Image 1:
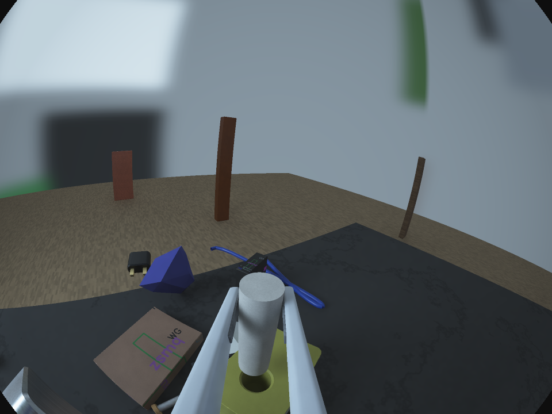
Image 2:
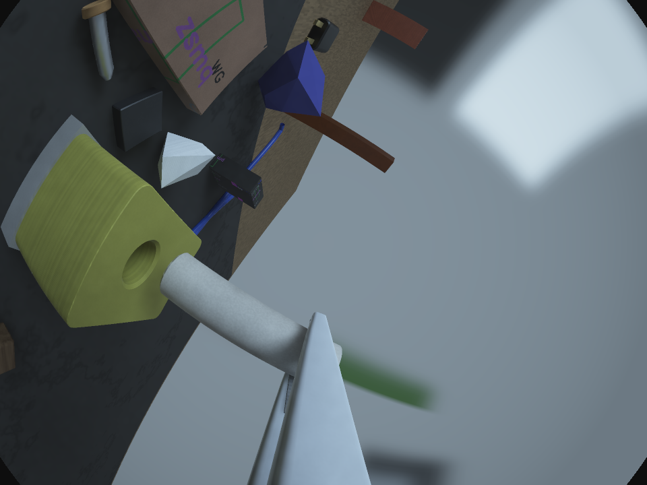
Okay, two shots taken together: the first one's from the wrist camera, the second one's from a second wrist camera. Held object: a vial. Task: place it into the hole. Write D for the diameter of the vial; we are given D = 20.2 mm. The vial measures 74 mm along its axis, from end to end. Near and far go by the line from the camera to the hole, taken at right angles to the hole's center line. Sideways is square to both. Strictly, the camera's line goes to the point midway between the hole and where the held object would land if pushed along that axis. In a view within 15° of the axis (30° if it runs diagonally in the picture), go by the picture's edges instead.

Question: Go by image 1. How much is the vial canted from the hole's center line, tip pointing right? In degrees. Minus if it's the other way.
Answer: 0
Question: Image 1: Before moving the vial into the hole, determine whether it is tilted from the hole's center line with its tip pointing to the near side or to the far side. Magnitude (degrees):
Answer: 0°
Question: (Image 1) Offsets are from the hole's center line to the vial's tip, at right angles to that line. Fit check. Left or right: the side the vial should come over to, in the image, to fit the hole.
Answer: Right
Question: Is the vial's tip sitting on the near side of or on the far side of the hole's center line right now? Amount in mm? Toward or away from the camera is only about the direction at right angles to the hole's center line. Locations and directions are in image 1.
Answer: 6 mm to the far side
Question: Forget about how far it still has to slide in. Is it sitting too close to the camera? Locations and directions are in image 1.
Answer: No
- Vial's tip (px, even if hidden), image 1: (253,364)
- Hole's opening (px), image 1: (256,378)
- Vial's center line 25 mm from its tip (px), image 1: (255,345)
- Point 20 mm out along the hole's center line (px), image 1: (258,367)
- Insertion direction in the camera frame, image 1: [-0.12, 0.95, 0.30]
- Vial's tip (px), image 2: (173,272)
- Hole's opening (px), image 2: (141,265)
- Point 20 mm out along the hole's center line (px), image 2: (177,293)
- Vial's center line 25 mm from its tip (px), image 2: (222,307)
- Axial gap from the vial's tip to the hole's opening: 13 mm
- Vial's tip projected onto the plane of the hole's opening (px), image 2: (152,255)
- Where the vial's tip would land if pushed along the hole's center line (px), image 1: (252,371)
